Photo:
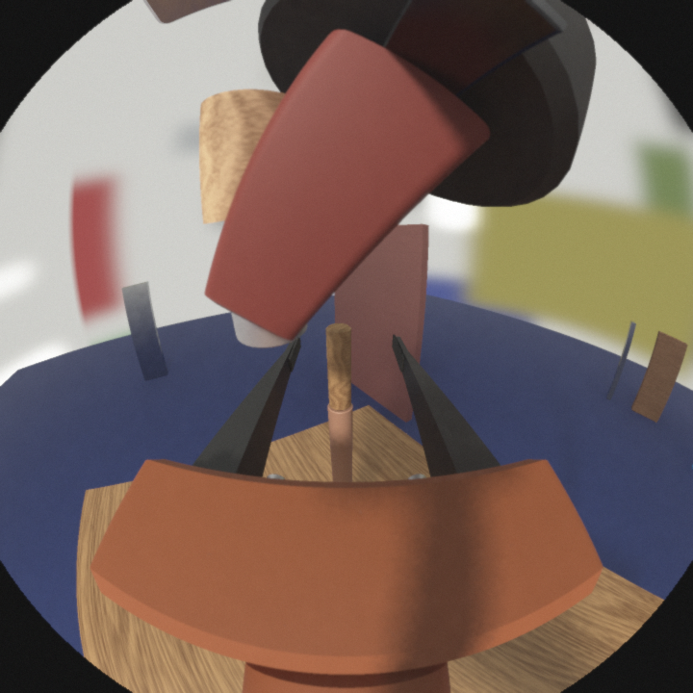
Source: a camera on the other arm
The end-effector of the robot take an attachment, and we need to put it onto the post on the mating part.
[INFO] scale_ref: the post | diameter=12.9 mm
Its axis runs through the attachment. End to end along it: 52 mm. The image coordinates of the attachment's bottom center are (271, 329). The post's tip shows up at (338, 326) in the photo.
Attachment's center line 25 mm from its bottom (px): (260, 224)
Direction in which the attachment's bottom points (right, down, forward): [-0.01, 0.85, 0.53]

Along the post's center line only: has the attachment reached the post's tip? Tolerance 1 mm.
No
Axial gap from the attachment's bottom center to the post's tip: 20.3 mm
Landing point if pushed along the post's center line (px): (281, 399)

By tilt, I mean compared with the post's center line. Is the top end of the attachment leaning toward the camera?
Yes

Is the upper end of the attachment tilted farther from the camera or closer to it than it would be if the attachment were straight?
closer

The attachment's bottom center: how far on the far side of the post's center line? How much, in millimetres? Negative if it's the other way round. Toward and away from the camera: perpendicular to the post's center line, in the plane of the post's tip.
-62.8

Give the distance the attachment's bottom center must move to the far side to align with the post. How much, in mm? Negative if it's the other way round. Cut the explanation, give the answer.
62.8
